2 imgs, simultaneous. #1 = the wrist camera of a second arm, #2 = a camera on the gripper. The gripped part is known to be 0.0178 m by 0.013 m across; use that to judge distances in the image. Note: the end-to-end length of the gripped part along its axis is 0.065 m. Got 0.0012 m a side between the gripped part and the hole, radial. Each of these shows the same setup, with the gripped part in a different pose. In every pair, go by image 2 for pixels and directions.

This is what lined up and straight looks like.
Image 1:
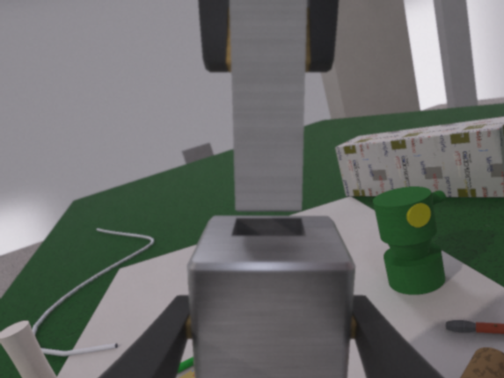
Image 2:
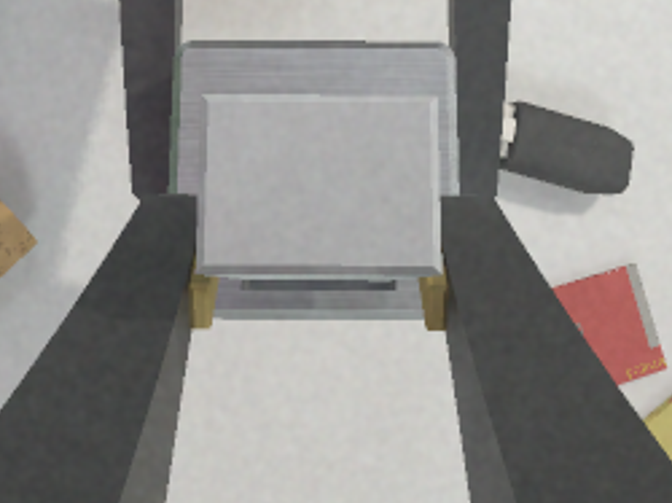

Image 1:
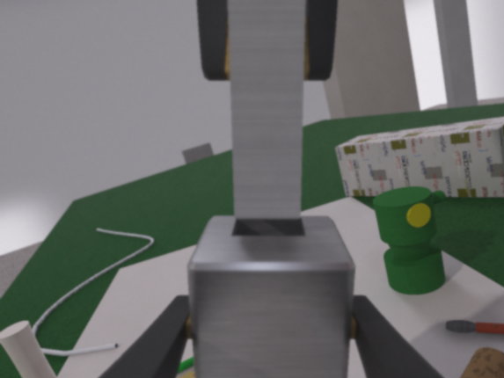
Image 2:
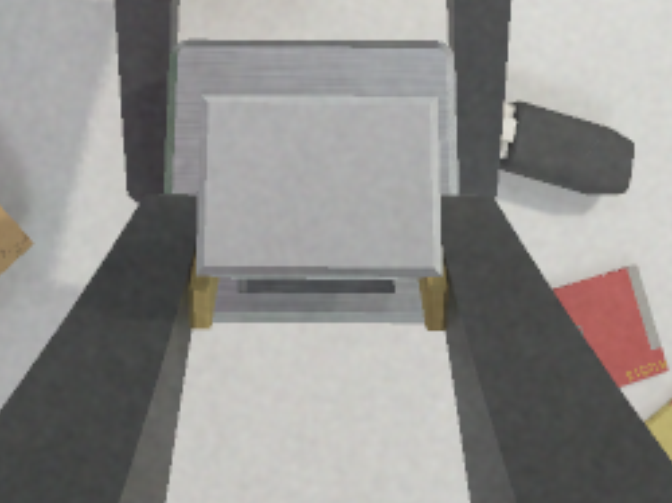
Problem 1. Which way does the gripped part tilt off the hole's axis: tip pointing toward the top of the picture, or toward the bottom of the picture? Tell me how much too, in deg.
0 degrees

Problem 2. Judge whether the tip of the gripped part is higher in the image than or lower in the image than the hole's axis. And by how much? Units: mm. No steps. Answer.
0.5 mm higher

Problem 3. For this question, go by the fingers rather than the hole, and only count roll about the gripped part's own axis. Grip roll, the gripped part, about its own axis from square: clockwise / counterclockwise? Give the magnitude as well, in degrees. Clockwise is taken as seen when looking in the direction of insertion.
0 degrees
